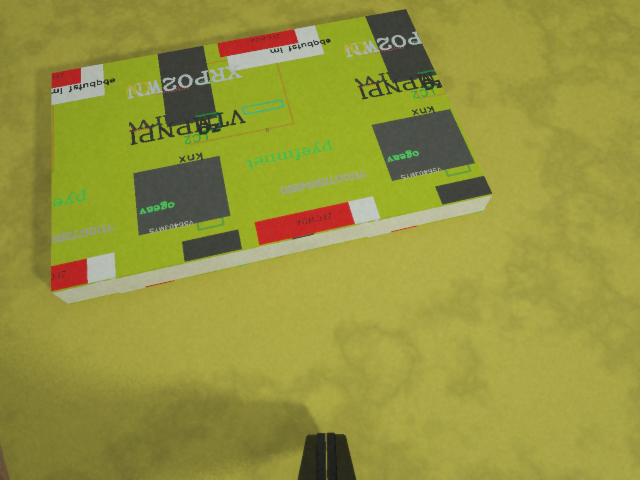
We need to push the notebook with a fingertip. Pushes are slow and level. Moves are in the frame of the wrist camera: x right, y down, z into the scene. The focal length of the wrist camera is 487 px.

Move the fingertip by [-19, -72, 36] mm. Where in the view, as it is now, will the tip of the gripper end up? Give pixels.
[265, 169]

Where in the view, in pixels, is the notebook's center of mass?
[257, 139]

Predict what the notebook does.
It slides along with almost no turn.
